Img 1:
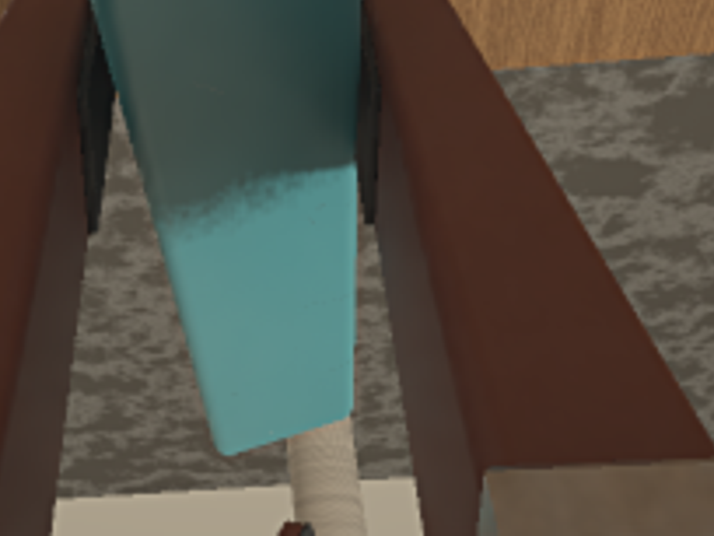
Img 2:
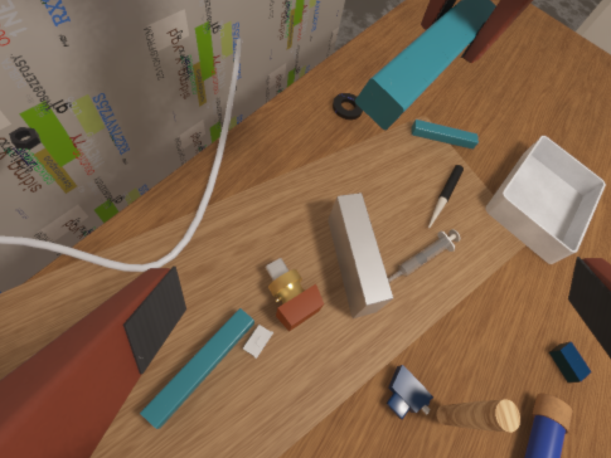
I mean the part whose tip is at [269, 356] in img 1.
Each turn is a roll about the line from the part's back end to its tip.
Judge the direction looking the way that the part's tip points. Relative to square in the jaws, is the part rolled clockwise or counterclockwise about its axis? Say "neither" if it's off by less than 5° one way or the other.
Counterclockwise
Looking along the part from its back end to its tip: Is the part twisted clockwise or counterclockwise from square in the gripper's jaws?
Counterclockwise
